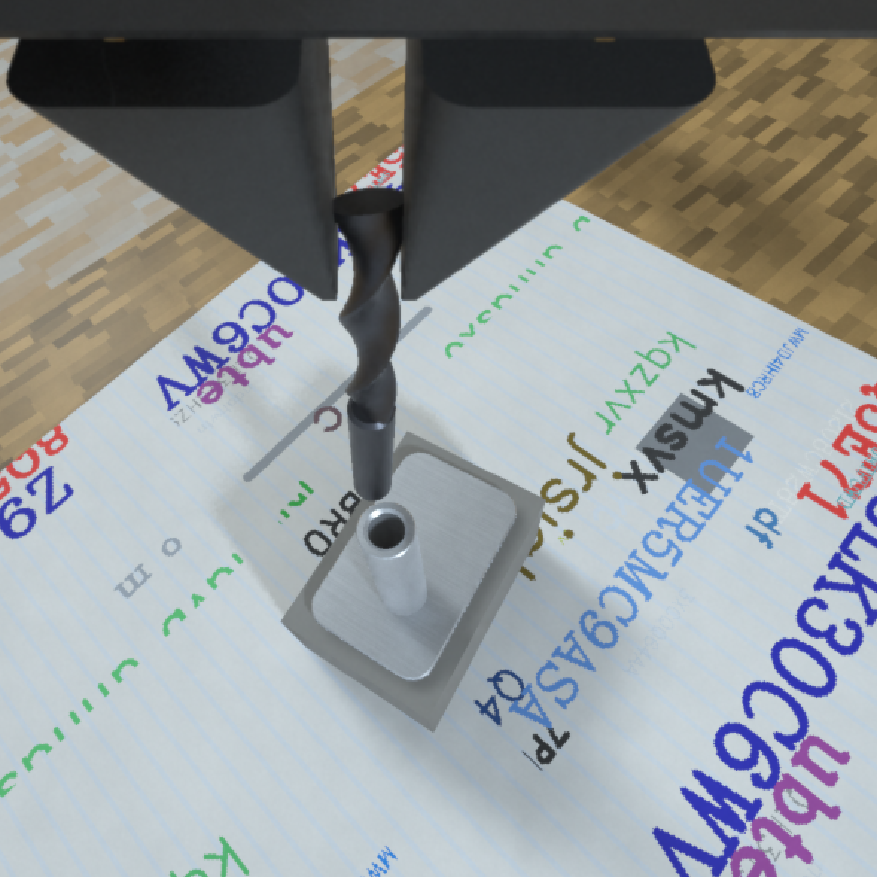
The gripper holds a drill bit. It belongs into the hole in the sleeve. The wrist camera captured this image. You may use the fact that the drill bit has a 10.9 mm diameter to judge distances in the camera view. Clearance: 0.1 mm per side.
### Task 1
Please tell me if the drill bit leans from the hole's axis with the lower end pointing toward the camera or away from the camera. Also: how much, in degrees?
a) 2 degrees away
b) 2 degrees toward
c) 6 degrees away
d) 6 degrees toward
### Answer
c
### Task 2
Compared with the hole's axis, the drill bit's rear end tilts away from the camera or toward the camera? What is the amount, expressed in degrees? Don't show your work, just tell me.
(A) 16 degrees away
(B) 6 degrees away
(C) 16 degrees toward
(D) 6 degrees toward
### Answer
D
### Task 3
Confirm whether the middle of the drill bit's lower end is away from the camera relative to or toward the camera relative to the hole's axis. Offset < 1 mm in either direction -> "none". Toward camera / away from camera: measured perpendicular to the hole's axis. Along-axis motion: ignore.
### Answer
away
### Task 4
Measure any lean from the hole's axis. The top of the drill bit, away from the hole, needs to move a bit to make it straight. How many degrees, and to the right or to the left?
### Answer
5° to the left
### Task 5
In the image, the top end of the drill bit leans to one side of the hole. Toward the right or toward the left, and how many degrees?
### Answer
Toward the right, 5°
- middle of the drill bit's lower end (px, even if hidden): (372, 484)
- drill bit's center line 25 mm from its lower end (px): (372, 451)
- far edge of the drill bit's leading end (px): (368, 470)
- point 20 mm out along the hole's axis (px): (378, 503)
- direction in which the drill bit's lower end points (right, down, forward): [0.00, 0.43, 0.90]
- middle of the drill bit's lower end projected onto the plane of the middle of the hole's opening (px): (375, 494)
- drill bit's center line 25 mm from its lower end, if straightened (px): (361, 444)
